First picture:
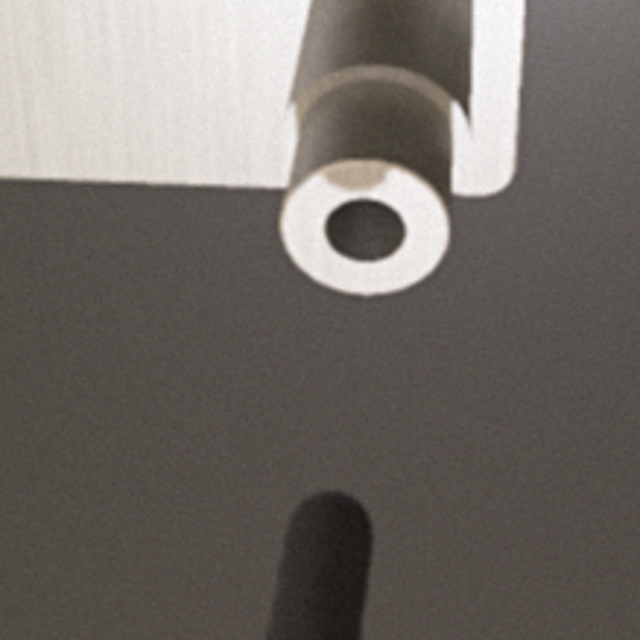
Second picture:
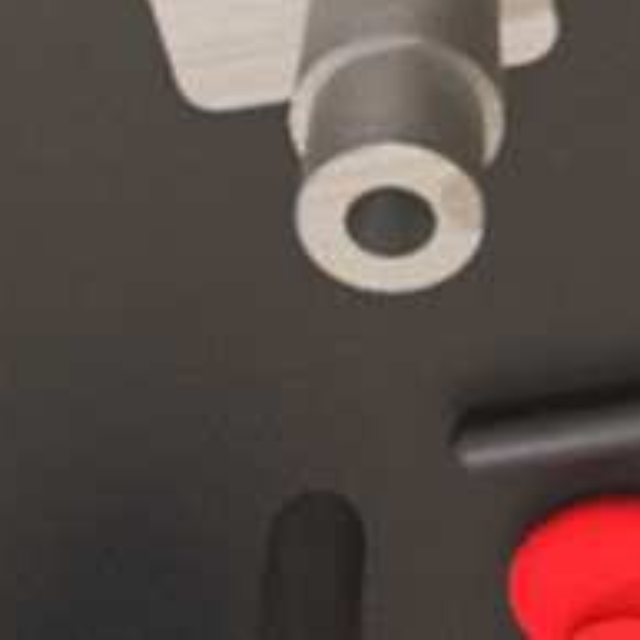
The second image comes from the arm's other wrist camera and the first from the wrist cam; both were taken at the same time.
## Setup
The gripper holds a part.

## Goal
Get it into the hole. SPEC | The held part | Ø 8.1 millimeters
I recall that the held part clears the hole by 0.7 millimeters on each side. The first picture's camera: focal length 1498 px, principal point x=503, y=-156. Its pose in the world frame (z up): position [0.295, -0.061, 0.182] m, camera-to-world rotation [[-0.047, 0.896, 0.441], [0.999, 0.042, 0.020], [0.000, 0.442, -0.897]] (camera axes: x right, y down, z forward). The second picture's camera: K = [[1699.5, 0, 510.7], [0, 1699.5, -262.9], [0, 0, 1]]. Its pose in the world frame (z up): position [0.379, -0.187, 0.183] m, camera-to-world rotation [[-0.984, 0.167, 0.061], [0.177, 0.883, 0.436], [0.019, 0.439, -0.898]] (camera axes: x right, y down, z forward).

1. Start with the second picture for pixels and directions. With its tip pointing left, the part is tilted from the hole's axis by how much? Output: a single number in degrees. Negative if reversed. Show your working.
Tip at x=319, y=502
10 mm back along its center line: x=311, y=607
If it were straight, that would be at x=308, y=610
The difference has a component of 2.0 px right
At about 12.79 px/mm, that's 2.0 / 12.79 = 0.2 mm
Its rear end leans asin(0.2 / 10) = 1° that way, so its tip points left
Answer: 1
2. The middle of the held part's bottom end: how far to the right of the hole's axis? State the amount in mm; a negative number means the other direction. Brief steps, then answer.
Tip at x=319, y=502, hole at x=390, y=222
Gap along the axis ≈ 32.9 mm
Pushed straight in, it lands at x=346, y=228
Its miss has a component of 43.8 px left
Scale that way ≈ 9.91 px/mm
Offset = 43.8 / 9.91 = 4.4 mm
Answer: -4.4
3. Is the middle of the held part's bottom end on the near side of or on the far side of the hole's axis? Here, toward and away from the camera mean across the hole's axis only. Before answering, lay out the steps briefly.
The second picture: tip at x=319, y=502, hole at x=390, y=222
The first picture: tip at x=334, y=503, hole at x=365, y=230
Let g be the gap along the axis, d the offset away from the second picture's camera, and s the offset to the right in the second picture
s ≈ -4.4 mm
In the second picture it looks 22.8 mm out along the axis: 0.67 g + 0.74 d + 0.01 s = 22.8
In the first picture it looks 0.3 mm across the axis (right is positive): 0.98 d + 0.19 s = 0.3
Solving: g = 32.8 mm, d = 1.2 mm
Answer: Far side
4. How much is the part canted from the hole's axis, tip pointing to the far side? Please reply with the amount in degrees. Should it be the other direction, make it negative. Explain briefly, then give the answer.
If it were straight, the part would be seen about 50° from end-on
It's seen about 49° from end-on
Its rear end leans 50 - 49 = 1° to the near side, so its tip points to the far side
Answer: 1
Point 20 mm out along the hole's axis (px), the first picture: x=348, y=364
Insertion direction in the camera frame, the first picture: [0.00, -0.44, 0.90]
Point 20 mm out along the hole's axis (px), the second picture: x=380, y=376
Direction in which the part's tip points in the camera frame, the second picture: [-0.04, -0.41, 0.91]
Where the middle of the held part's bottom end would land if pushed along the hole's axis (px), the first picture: x=364, y=262
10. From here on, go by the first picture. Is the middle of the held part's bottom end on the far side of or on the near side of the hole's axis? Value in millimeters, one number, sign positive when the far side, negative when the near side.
4.6
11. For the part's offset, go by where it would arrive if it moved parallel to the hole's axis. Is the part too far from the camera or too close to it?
Too far from the camera, by 4.6 mm.
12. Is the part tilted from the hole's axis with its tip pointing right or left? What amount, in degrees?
2° right
